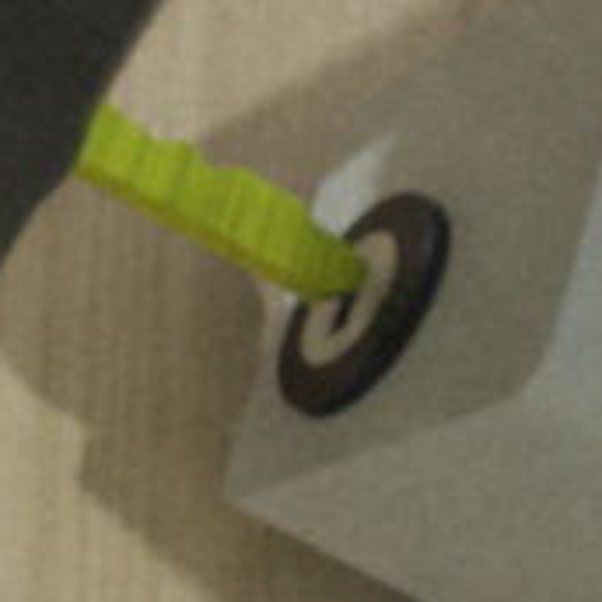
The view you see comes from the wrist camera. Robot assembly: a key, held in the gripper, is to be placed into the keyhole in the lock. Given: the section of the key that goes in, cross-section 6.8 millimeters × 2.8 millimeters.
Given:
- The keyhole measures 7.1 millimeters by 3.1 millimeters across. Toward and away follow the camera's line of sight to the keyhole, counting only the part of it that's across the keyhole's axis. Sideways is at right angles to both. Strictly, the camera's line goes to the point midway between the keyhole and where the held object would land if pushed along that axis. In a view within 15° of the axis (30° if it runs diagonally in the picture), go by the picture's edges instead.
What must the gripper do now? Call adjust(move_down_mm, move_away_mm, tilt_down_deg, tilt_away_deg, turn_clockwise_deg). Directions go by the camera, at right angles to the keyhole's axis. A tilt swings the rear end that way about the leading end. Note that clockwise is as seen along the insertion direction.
adjust(1.7, 2.6, -1, -2, 3)
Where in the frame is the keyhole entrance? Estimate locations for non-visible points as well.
(347, 299)
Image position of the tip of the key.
(358, 281)
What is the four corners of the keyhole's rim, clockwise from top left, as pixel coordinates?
(348, 270), (369, 259), (346, 328), (326, 338)
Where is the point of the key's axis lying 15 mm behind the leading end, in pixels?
(214, 202)
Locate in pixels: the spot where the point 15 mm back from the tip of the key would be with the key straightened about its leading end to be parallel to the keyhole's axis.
(218, 199)
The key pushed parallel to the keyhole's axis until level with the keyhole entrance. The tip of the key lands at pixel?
(369, 287)
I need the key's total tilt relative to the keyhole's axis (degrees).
3
